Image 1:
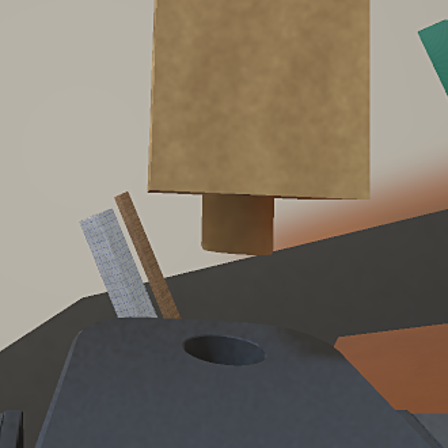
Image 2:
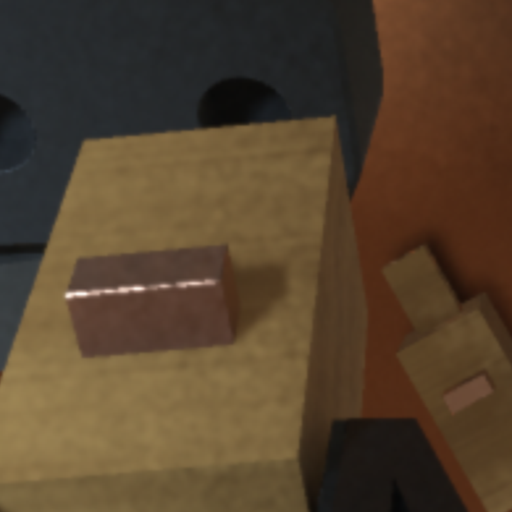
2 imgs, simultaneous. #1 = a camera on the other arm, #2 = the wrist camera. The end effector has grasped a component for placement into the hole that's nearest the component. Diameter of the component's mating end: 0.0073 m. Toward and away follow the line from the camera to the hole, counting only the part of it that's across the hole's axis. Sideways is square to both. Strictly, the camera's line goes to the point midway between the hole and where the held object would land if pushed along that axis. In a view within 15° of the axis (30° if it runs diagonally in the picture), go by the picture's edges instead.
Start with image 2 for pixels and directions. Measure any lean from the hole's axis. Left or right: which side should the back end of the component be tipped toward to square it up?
Left
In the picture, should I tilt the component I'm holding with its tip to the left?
No
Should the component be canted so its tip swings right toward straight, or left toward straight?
Right
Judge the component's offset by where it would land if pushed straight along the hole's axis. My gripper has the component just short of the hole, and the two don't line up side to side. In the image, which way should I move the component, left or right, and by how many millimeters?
Left, 2 mm
